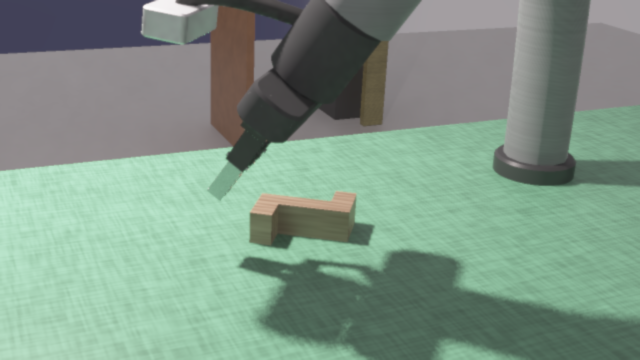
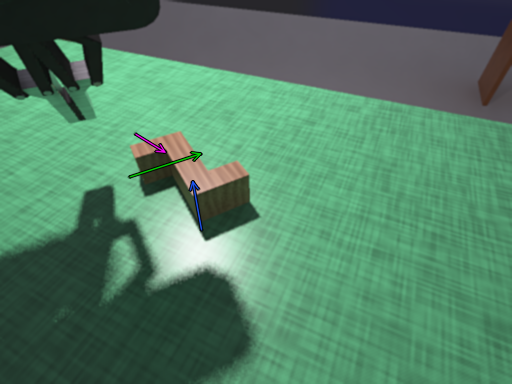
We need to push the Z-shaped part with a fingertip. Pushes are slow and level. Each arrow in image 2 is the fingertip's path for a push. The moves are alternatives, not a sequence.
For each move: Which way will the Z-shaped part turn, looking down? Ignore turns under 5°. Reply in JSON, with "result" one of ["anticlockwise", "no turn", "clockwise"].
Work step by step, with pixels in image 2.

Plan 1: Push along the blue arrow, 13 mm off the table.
Center of mass: (188, 173)
Path: (201, 229) to (192, 181)
Looking along the push, its line passes 2 mm right of the center of mass.
That leaves almost no lever to turn it.
Answer: {"result": "no turn"}

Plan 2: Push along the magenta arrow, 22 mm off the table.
Center of mass: (188, 173)
Path: (135, 134) to (164, 152)
The line of the push goes through the center of mass.
That leaves almost no lever to turn it.
Answer: {"result": "no turn"}
